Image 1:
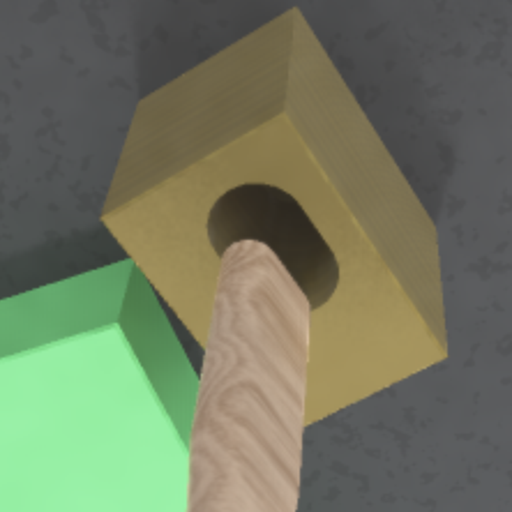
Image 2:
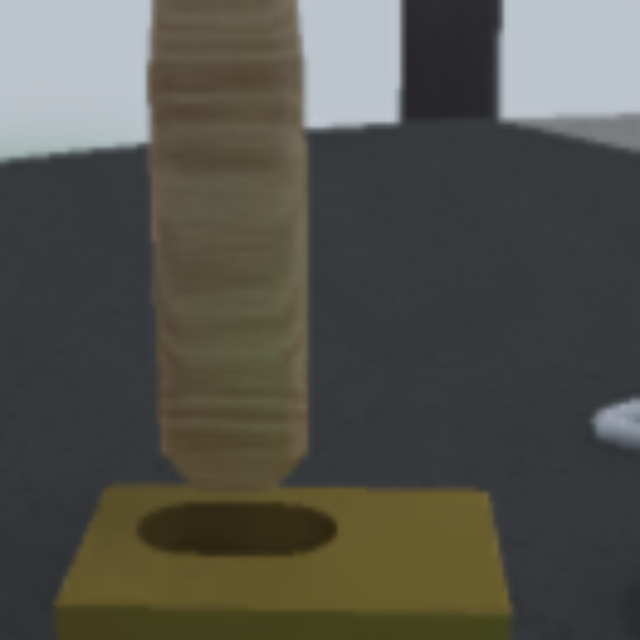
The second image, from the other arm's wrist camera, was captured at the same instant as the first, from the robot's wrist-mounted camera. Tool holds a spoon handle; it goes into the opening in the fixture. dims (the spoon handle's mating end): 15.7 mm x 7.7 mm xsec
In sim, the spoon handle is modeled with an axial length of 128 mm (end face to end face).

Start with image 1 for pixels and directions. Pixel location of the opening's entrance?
[273, 251]
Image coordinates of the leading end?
[268, 272]
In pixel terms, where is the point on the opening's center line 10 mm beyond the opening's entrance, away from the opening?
[269, 287]
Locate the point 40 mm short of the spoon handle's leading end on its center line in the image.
[246, 450]
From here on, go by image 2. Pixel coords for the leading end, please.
[234, 483]
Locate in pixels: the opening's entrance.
[236, 527]
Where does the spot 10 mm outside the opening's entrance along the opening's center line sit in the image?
[234, 442]
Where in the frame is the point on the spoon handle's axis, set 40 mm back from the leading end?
[226, 108]
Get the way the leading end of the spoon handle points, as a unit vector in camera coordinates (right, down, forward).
[0.02, 0.90, 0.44]
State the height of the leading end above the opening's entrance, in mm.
5.5 mm
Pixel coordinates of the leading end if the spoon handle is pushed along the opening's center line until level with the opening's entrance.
[235, 530]
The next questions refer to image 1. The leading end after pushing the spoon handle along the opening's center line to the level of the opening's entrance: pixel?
[270, 253]
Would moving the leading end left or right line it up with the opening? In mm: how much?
right, 0.5 mm
